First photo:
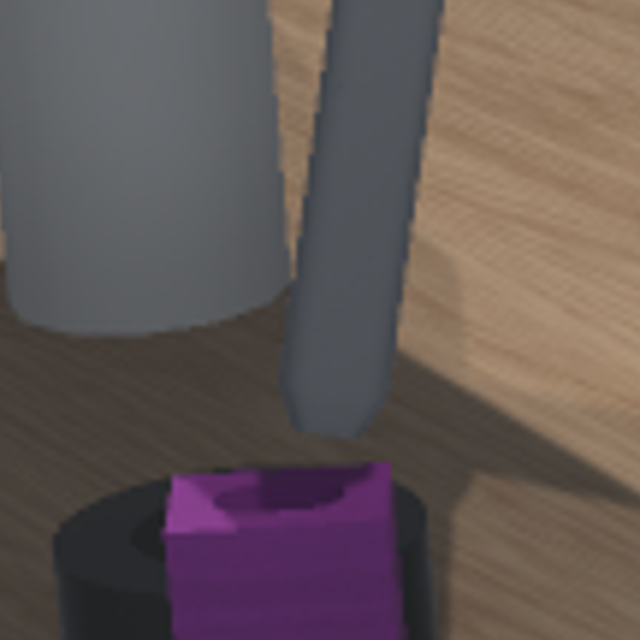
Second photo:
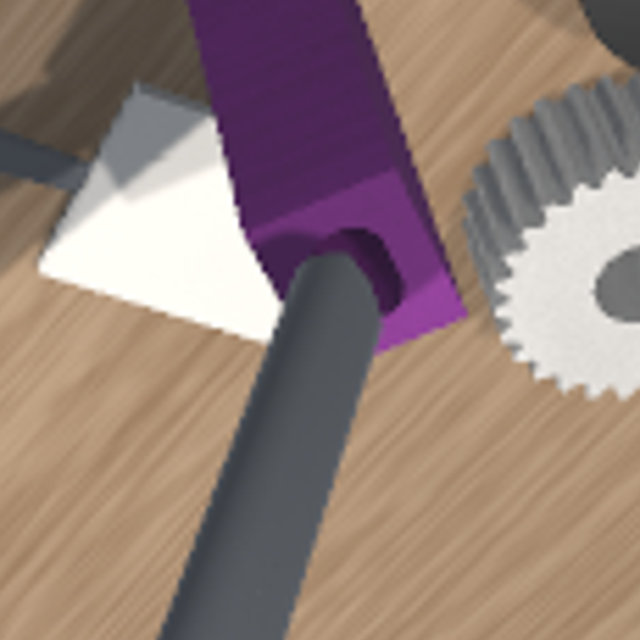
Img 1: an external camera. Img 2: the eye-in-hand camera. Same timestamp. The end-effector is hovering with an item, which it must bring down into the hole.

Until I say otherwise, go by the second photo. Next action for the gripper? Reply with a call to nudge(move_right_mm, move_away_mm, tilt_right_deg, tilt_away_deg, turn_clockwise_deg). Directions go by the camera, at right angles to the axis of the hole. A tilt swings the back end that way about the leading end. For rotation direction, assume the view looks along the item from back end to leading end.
nudge(1.0, 4.7, 19, 10, 11)
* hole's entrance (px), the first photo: [278, 497]
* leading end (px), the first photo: [326, 434]
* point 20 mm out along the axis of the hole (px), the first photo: [259, 286]
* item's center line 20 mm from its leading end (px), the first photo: [357, 214]
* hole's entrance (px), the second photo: [357, 276]
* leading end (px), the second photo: [346, 278]
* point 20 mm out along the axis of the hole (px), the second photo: [398, 415]
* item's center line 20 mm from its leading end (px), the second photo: [302, 407]
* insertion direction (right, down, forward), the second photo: [-0.09, -0.61, 0.79]
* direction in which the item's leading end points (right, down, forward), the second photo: [0.28, -0.54, 0.79]
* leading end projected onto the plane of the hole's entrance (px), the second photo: [336, 242]
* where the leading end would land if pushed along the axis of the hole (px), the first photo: [331, 492]

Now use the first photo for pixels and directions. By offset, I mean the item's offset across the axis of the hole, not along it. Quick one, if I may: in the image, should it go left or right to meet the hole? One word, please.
left
